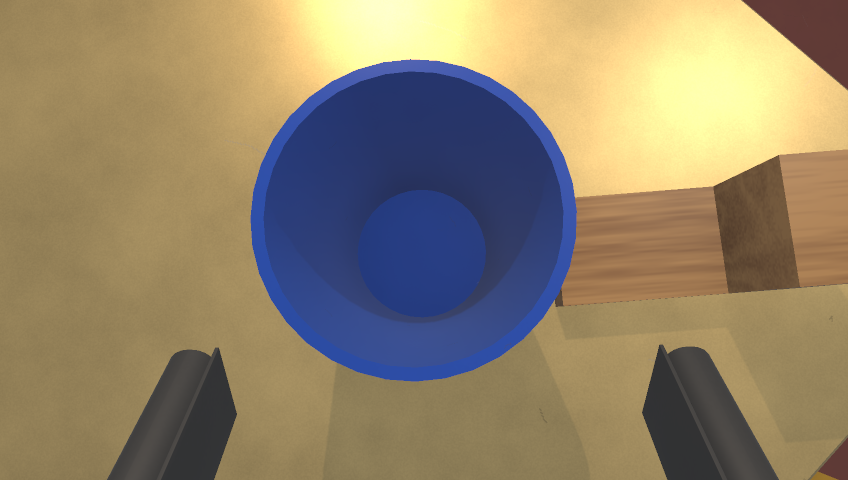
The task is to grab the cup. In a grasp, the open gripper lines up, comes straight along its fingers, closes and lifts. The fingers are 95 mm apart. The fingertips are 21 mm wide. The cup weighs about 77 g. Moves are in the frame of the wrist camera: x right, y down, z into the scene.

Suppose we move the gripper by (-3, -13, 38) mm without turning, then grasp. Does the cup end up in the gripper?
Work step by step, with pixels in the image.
Open fingertips: (261, 307) and (590, 305)
Their height above the table: 77 mm
Way in: clear.
The fingers overlap it by 26 mm from their tips.
Width at the pads: 74 mm
Once gripped, the pads press on it about 20° from head-on.
Weight: about 77 g
Center of mass: (418, 239)
The pads can hold that.
Answer: Yes
